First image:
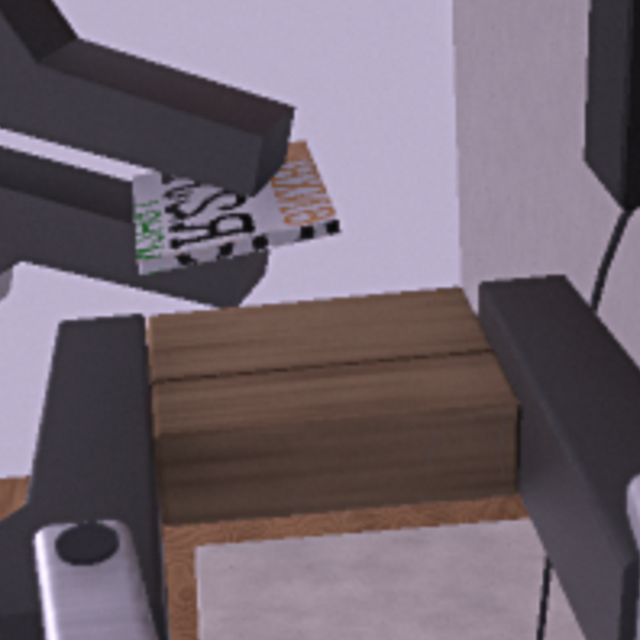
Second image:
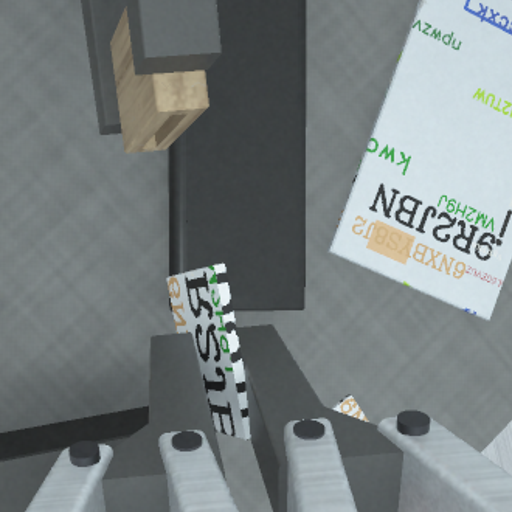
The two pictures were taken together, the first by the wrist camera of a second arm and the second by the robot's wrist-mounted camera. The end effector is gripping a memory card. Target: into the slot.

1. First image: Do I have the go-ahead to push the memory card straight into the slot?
No. Tilt the memory card's rear end 3° to the near side, pivoting on its leading end. Twist it 7° counterclockwise, as seen from its rear end. Shift the memory card 5 mm right and 1 mm to the near side. Then push it straight in.
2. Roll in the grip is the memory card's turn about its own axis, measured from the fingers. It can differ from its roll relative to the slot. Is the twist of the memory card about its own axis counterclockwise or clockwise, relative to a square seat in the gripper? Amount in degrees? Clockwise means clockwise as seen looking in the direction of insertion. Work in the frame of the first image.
Clockwise, 19°
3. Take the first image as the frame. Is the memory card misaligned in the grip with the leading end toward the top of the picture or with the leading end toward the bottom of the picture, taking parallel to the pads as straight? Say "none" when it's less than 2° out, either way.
Up
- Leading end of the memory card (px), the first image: [238, 246]
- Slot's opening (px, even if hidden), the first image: [305, 342]
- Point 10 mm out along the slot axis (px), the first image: [294, 298]
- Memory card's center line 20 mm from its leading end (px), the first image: [226, 192]
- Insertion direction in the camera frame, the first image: [0.02, 0.47, -0.88]
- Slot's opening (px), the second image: [162, 132]
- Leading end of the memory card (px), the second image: [193, 270]
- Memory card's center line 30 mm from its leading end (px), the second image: [221, 421]
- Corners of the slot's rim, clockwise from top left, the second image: [170, 115], [188, 113], [156, 147], [141, 149]
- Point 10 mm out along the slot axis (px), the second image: [169, 184]
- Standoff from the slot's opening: 28 mm
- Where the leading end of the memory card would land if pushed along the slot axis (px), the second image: [175, 126]
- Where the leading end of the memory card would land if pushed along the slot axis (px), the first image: [261, 357]
